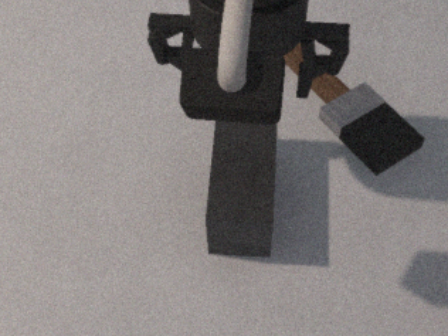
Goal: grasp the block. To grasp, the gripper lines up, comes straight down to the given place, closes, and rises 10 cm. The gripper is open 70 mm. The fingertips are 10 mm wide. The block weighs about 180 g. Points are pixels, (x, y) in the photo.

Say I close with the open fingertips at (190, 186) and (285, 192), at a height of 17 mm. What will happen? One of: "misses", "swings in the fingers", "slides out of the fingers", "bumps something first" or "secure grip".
secure grip
